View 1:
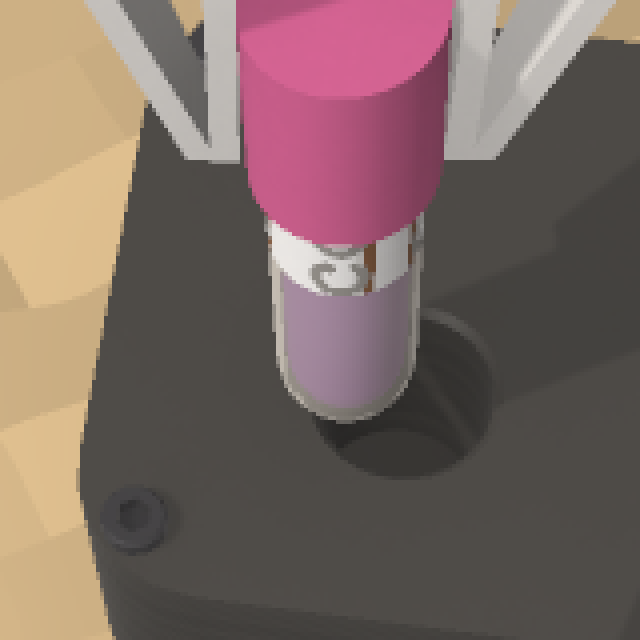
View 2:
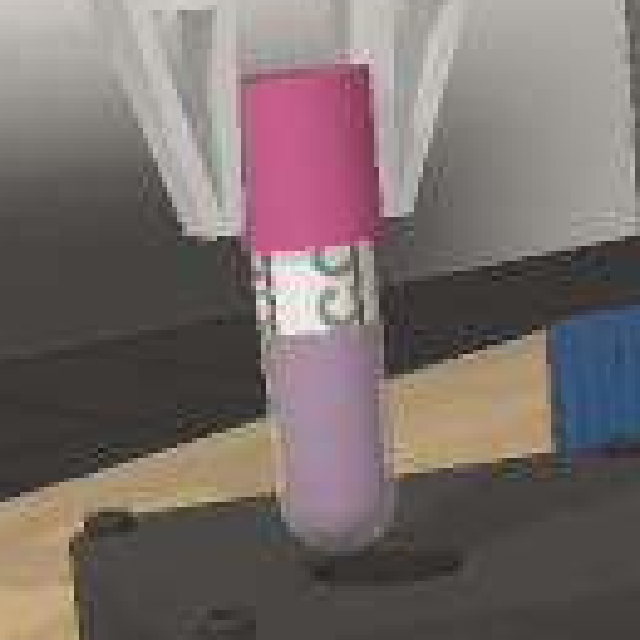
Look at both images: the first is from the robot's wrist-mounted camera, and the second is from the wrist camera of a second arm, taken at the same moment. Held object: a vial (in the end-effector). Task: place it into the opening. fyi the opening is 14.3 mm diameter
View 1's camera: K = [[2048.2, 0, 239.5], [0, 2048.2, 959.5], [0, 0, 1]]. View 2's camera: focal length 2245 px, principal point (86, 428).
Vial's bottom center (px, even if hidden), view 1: (346, 384)
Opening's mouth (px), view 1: (405, 391)
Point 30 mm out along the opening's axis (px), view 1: (427, 153)
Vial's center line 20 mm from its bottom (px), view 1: (345, 235)
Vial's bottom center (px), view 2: (342, 548)
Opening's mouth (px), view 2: (387, 562)
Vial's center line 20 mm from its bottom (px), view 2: (320, 333)
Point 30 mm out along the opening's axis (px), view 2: (361, 239)
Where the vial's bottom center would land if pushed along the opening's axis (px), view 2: (344, 573)
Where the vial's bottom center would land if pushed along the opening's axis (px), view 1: (346, 400)
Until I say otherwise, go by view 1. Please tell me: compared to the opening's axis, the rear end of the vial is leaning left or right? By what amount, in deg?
1 degree left
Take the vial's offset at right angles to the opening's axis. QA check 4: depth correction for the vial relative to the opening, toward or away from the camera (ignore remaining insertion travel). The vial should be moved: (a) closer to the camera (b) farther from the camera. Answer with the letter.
b
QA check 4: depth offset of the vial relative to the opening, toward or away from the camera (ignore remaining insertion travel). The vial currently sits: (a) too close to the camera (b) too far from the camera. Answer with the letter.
a
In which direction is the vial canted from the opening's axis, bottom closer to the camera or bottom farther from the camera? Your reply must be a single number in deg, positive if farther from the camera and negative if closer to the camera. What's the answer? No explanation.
+1
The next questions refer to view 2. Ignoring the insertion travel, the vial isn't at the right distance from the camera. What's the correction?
Move it farther from the camera.
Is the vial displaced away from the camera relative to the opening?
No
